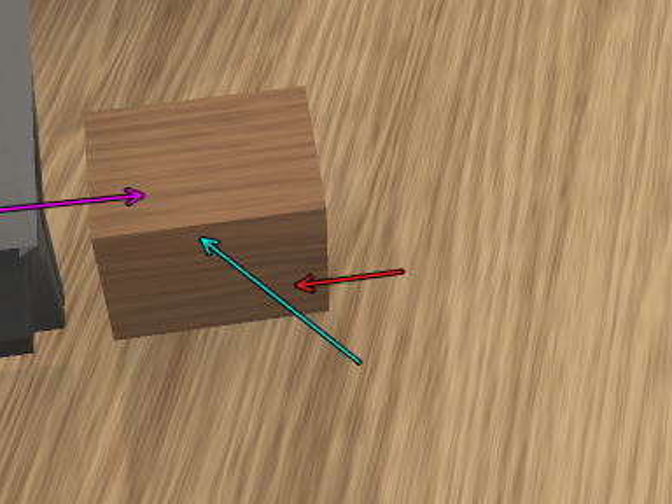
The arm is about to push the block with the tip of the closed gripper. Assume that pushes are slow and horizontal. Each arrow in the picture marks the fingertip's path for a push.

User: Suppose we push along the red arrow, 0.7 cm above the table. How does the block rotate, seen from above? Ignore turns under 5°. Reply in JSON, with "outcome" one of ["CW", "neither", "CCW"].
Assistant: {"outcome": "CW"}
